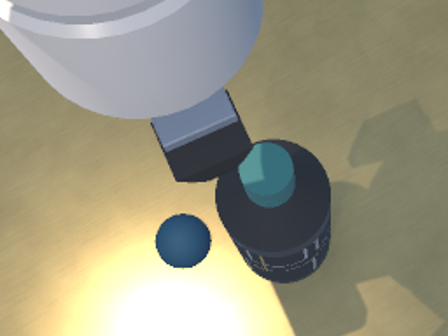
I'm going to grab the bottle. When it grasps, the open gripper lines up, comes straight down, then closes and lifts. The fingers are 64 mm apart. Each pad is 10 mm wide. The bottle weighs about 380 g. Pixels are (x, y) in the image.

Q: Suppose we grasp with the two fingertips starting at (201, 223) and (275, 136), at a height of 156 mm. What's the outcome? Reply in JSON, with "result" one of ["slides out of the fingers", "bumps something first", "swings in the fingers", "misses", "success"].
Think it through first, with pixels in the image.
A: Way in: clear.
The fingers overlap it by 37 mm from their tips.
They meet a corner or a slope.
That's too steep for friction to hold.
Answer: {"result": "slides out of the fingers"}
